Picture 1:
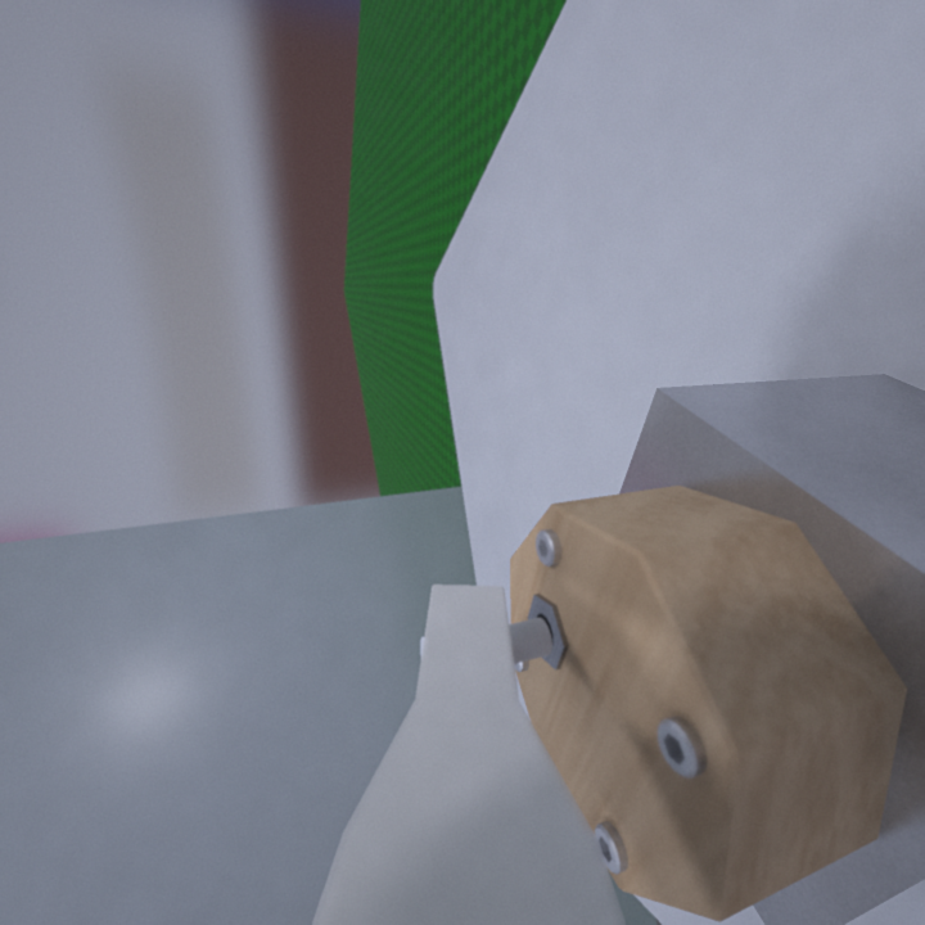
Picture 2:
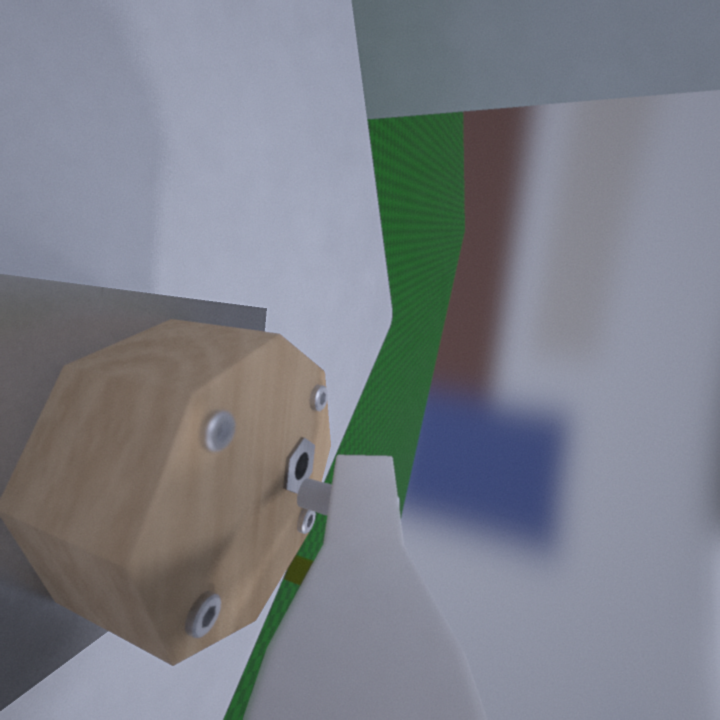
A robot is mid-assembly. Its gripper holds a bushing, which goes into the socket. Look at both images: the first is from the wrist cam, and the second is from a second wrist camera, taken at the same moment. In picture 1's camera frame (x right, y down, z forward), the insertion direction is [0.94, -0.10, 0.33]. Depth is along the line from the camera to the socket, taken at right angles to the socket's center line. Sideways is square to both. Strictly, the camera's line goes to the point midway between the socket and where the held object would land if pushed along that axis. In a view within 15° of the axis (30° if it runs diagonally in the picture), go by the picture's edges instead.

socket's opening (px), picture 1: (544, 631)
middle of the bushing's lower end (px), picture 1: (543, 636)
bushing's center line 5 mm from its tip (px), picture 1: (517, 642)
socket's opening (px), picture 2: (301, 466)
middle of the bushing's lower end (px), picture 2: (304, 492)
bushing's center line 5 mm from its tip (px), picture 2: (323, 498)
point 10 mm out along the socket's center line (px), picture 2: (339, 476)
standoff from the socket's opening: 3.1 mm
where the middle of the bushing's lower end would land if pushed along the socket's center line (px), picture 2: (292, 488)
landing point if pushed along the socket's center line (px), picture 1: (558, 632)
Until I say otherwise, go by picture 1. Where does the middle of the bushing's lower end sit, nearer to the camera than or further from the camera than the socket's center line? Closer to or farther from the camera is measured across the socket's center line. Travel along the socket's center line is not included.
nearer
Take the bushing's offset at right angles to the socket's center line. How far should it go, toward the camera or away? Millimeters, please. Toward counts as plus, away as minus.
-5.7 mm
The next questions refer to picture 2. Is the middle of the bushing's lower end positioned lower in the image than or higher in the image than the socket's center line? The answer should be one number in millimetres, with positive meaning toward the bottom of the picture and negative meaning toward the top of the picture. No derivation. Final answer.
5.6
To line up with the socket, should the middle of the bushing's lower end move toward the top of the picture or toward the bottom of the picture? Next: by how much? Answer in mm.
5.6 mm up
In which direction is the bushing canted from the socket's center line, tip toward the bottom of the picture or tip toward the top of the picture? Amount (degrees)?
0°
